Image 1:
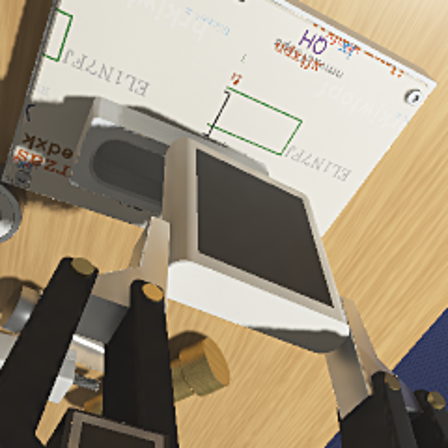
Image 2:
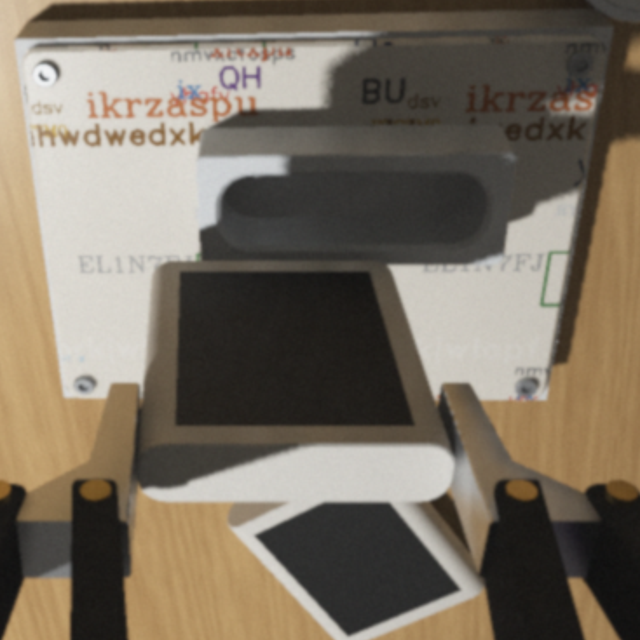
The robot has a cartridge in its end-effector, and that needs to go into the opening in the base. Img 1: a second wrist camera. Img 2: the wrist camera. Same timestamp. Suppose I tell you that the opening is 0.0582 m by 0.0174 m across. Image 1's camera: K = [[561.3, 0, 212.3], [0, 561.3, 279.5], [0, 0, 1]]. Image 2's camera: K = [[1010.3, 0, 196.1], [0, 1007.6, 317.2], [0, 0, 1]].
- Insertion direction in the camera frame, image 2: [0.06, -0.54, 0.84]
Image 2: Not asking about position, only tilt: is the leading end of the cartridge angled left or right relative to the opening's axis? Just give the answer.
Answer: Left
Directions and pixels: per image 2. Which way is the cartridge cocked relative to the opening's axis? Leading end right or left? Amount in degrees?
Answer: Left, 4°
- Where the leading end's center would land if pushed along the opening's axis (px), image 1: (237, 170)
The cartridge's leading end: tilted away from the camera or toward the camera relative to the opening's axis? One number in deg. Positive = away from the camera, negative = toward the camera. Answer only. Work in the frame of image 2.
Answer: 0
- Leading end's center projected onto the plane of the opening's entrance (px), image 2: (271, 269)
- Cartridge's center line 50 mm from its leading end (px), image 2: (289, 424)
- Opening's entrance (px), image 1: (174, 186)
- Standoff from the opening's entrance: 7.1 mm
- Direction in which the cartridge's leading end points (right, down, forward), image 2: [0.00, -0.53, 0.85]
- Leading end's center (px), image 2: (271, 285)
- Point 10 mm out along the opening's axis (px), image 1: (175, 202)
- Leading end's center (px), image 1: (240, 181)
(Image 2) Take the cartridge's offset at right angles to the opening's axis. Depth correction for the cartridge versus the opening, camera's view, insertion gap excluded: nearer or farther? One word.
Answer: nearer
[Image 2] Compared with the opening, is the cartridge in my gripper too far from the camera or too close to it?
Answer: It's too far from the camera.
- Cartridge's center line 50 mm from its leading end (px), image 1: (253, 276)
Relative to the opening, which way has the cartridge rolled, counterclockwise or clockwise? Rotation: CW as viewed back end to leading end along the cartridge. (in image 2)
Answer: Clockwise
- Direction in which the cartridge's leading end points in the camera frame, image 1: [-0.03, -0.65, 0.76]
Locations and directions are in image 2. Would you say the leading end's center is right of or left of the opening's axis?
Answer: Left
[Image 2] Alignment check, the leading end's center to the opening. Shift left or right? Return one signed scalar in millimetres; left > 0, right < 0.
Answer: -18.8
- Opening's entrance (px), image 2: (352, 212)
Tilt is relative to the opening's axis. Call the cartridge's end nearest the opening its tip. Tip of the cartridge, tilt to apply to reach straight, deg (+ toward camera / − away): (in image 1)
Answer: 2°
